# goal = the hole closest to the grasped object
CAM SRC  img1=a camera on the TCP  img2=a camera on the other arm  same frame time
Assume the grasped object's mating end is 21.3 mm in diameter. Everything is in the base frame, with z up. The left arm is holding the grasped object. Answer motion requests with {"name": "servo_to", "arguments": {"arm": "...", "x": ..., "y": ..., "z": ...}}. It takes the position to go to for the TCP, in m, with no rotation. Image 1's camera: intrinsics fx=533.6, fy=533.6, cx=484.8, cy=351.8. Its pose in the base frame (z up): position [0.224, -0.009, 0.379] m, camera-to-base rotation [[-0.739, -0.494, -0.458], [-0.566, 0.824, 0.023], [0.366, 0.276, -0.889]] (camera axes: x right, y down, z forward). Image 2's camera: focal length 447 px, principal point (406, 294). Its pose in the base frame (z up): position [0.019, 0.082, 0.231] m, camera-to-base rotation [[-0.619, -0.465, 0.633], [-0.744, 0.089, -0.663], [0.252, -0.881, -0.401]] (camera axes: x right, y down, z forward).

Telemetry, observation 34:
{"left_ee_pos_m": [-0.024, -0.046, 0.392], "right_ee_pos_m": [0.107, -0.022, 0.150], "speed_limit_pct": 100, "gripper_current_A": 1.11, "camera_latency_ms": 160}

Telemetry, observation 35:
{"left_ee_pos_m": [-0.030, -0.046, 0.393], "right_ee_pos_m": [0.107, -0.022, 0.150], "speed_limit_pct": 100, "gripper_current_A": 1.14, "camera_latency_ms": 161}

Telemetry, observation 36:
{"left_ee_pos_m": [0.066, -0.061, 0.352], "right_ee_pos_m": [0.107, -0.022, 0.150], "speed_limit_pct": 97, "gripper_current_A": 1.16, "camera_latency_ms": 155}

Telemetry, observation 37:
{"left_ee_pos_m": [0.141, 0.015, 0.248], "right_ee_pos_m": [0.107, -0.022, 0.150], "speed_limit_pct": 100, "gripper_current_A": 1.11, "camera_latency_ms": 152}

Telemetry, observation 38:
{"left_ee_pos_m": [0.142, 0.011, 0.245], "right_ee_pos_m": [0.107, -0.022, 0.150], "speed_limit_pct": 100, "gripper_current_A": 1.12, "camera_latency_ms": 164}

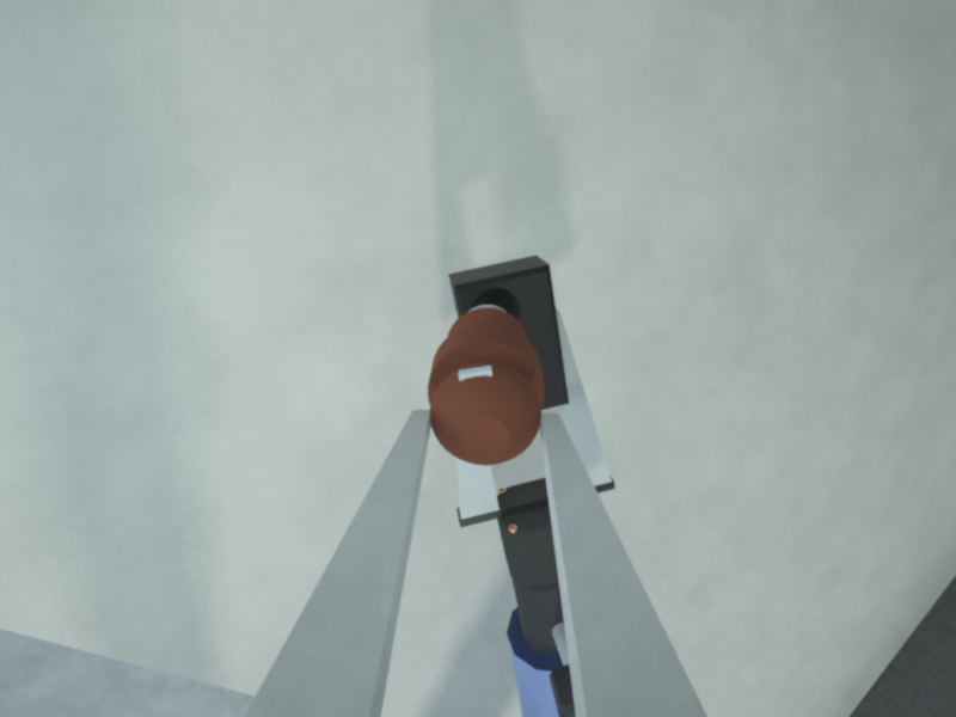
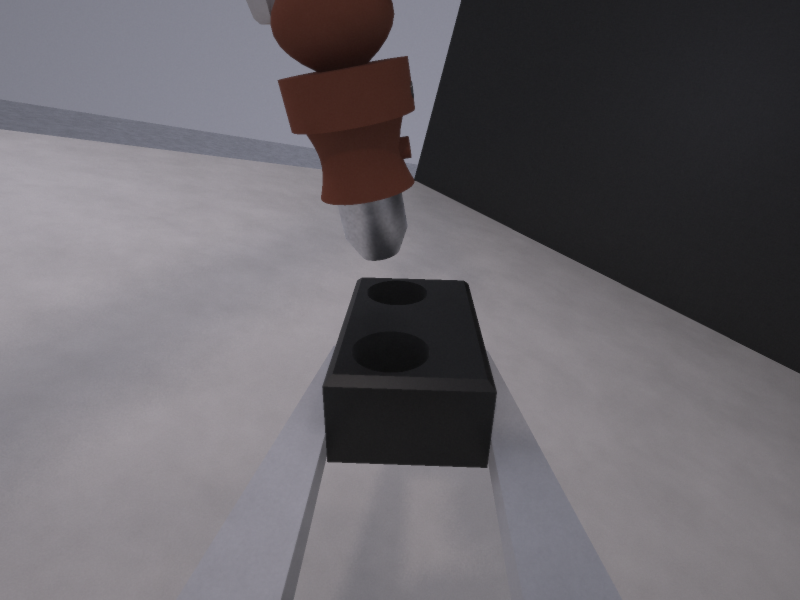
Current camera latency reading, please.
164 ms
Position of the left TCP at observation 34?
[-0.024, -0.046, 0.392]
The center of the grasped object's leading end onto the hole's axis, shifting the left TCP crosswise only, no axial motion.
{"name": "servo_to", "arguments": {"arm": "left", "x": 0.137, "y": 0.008, "z": 0.246}}
